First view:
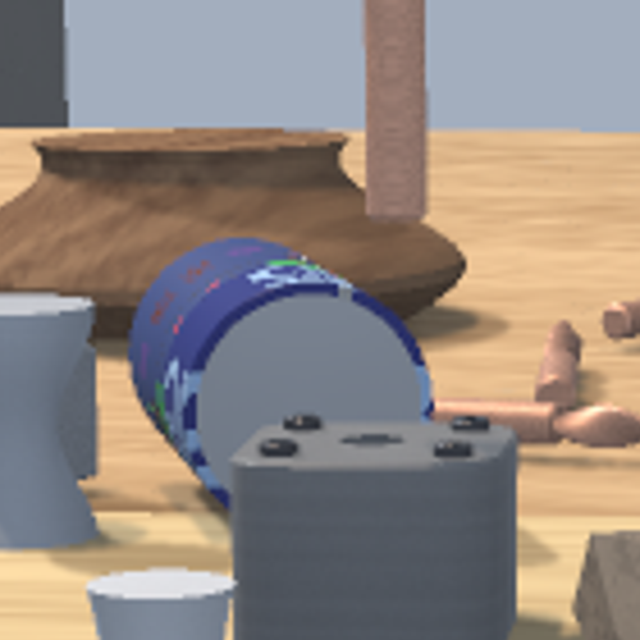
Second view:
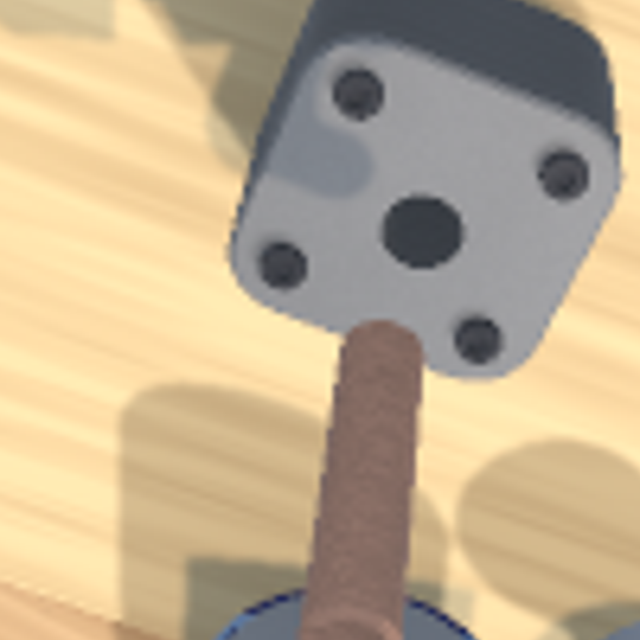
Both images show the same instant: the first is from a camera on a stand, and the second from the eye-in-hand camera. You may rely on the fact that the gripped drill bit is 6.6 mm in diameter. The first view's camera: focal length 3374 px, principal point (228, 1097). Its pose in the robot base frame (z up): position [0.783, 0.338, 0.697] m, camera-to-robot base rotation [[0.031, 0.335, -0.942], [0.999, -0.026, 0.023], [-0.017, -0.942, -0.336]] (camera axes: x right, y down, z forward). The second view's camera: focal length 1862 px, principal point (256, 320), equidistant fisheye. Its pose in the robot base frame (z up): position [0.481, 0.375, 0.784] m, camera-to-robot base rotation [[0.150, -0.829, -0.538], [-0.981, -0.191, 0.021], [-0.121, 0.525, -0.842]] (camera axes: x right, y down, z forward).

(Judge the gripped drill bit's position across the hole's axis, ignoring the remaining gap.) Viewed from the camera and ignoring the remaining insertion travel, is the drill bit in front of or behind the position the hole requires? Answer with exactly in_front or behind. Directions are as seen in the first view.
in_front
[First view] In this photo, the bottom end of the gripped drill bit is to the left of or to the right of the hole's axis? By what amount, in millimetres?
3 mm right
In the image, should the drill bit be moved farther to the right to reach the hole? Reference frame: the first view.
No
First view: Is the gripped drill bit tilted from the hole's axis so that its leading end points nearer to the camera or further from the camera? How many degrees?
2° nearer
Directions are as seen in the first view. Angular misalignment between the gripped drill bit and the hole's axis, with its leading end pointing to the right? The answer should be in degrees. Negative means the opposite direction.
+1
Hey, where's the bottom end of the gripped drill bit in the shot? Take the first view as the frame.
(397, 219)
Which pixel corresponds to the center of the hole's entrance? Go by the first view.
(372, 440)
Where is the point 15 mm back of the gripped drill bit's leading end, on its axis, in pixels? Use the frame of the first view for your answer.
(395, 76)
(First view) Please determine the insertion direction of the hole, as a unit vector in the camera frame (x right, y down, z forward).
[0.02, 0.94, 0.34]
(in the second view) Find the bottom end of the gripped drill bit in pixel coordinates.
(382, 350)
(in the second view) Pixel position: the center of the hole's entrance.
(422, 232)
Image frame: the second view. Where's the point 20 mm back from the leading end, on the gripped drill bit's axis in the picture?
(363, 515)
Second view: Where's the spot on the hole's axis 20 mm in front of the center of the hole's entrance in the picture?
(411, 353)
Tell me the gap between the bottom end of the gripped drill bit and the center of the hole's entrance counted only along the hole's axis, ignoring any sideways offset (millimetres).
24
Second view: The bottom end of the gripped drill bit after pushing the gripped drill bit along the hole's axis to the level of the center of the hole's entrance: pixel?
(399, 203)
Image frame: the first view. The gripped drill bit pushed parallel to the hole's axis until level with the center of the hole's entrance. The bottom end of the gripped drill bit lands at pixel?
(397, 442)
